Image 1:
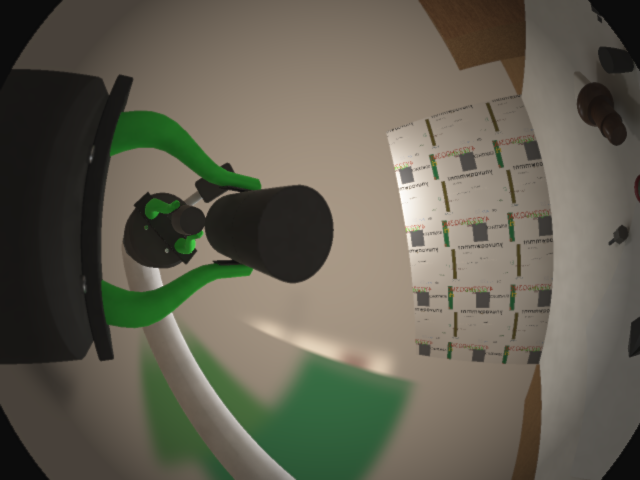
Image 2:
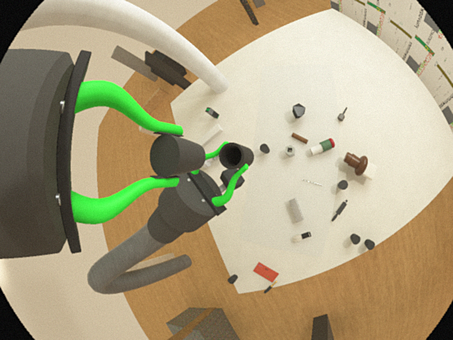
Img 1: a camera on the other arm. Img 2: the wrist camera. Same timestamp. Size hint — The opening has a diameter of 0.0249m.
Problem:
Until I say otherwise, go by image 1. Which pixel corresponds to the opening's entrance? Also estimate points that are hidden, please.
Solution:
x=233, y=225
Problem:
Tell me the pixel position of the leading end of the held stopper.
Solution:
x=192, y=220
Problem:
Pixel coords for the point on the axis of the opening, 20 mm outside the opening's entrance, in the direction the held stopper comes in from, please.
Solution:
x=220, y=223
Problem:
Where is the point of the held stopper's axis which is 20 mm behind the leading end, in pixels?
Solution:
x=187, y=220
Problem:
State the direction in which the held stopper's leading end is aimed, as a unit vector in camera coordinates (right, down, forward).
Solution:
[0.73, 0.13, -0.67]
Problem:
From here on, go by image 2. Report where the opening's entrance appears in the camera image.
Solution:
x=231, y=155
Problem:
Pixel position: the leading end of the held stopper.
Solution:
x=193, y=156
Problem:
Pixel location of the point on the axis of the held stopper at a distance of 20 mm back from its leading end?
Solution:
x=176, y=156
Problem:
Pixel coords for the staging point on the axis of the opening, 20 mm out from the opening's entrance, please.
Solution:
x=224, y=154
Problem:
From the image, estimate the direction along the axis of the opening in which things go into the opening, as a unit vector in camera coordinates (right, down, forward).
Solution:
[0.36, -0.07, 0.93]
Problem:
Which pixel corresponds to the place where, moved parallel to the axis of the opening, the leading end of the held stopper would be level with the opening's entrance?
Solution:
x=227, y=158
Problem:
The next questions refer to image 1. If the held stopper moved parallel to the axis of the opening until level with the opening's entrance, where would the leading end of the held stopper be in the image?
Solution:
x=223, y=225
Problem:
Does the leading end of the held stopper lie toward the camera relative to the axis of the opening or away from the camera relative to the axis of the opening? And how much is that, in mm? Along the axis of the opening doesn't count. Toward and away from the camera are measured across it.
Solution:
5.5 mm toward
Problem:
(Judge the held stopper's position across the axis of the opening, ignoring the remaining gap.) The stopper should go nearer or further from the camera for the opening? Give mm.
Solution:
Further, 5.5 mm.
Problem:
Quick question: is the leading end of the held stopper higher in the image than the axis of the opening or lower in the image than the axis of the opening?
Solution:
lower
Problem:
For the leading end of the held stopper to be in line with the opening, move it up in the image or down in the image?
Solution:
up
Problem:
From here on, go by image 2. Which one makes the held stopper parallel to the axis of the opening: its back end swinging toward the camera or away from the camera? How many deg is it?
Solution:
0 degrees
